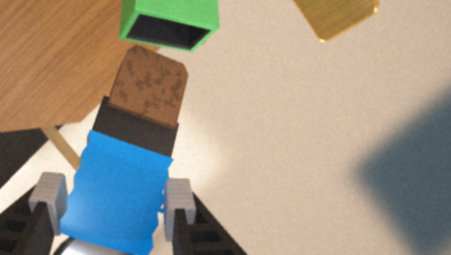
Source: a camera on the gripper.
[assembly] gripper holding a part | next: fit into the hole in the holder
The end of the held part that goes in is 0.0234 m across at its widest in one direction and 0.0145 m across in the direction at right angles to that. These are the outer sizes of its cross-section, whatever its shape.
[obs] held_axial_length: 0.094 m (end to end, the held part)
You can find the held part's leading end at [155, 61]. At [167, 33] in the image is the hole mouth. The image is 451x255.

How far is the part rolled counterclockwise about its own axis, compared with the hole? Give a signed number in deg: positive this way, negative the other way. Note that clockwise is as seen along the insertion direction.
3

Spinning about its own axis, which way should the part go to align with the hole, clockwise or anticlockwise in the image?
It should go clockwise.

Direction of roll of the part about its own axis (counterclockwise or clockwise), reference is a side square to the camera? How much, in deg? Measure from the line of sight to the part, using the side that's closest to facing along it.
Clockwise, 9°

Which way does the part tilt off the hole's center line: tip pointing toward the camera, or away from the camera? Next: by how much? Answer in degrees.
Away, 9°

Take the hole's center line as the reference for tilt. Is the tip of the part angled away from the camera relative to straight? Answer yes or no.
yes

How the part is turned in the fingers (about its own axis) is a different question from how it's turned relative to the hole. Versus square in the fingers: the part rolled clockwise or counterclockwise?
Clockwise

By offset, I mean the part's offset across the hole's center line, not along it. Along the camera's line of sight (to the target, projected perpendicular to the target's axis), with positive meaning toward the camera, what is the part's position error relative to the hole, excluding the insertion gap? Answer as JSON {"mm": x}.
{"mm": -10.6}

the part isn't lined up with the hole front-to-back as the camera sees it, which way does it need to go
forward, toward the camera

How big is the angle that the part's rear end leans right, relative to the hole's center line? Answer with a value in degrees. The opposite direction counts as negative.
-13

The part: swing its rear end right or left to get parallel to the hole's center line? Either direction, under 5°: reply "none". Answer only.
Right
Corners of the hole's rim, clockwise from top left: [141, 15], [208, 30], [188, 49], [128, 37]
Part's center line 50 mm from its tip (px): [116, 191]
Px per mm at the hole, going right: 2.8
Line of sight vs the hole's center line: 61°
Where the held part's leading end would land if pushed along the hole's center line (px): [156, 47]
